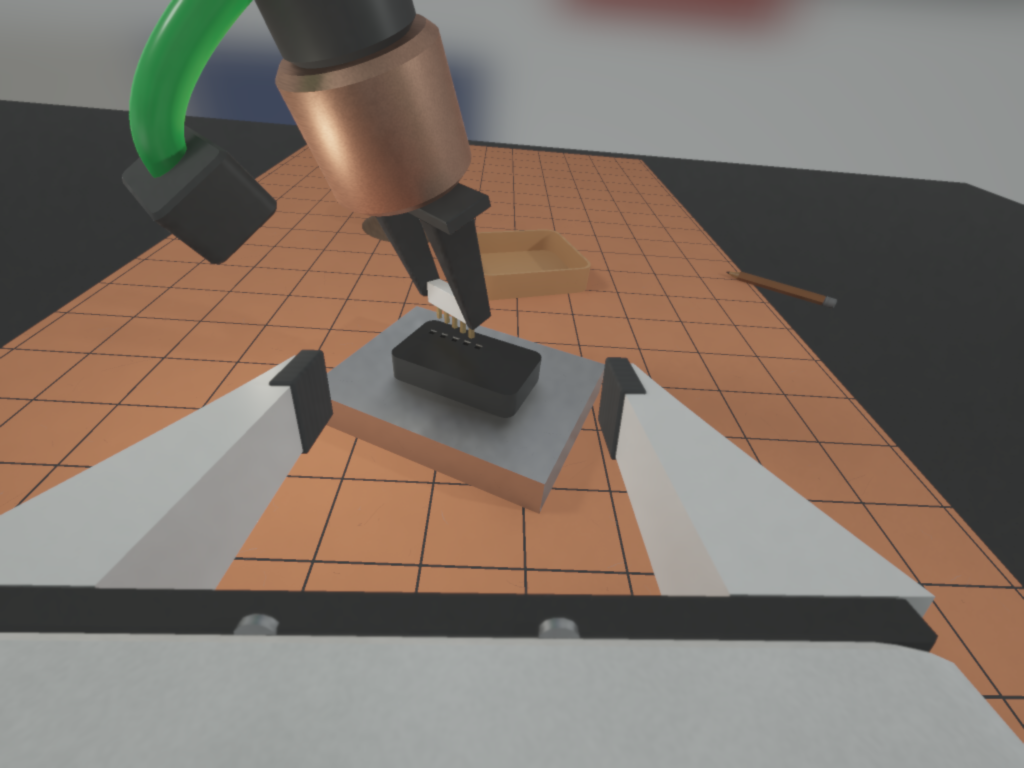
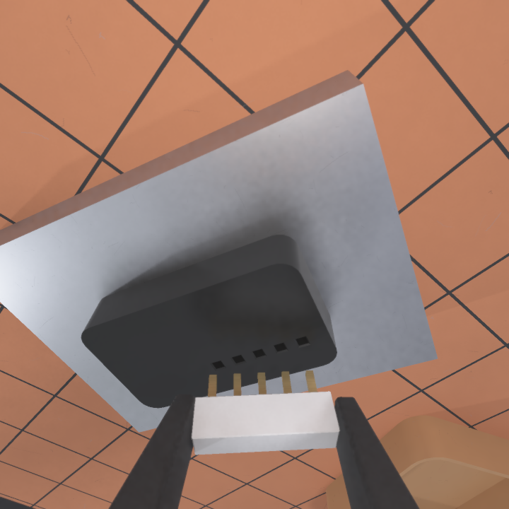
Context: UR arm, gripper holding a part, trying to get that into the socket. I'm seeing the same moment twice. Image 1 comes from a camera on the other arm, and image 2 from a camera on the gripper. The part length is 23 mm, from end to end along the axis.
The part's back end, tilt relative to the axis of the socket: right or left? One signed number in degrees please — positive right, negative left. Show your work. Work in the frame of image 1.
Leading end at (454, 327)
10 mm back along its center line: (454, 312)
If it were straight, that would be at (455, 312)
The difference has a component of 0.5 px left
At about 1.7 px/mm, that's 0.5 / 1.7 = 0.3 mm
Its back end leans asin(0.3 / 10) = 2° that way, so its leading end points right
Answer: -2
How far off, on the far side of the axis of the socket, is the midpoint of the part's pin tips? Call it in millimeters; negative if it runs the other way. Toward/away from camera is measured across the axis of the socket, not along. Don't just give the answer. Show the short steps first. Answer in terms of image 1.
Image 1: leading end at (454, 327), socket at (454, 339)
Image 2: leading end at (261, 374), socket at (258, 354)
Let g be the gap along the axis, d the offset away from image 1's camera, and s the offset to the right in image 1
s ≈ 0.3 mm
In image 1 it looks 7.3 mm out along the axis: 0.84 g + 0.55 d = 7.3
In image 2 it looks 1.0 mm across the axis (right is positive): 0.81 d - 0.58 s = 1.0
Solving: g = 7.7 mm, d = 1.4 mm
Answer: 1.4
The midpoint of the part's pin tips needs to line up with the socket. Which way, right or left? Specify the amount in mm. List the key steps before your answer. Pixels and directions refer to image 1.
Leading end at (454, 327), socket at (454, 339)
Gap along the axis ≈ 7.8 mm
Pushed straight in, it lands at (454, 338)
Its miss has a component of 0.5 px right
Scale that way ≈ 1.64 px/mm
Offset = 0.5 / 1.64 = 0.3 mm
Answer: Left, 0.3 mm
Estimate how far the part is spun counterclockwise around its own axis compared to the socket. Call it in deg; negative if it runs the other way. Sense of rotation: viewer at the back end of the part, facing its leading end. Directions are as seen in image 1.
-24
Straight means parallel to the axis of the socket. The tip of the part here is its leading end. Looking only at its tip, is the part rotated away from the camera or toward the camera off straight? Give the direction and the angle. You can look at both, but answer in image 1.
Toward the camera, 4°
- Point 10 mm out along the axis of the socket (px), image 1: (454, 325)
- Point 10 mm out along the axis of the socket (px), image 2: (258, 378)
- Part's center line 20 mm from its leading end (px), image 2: (265, 432)
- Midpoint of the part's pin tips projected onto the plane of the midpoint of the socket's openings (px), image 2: (261, 356)
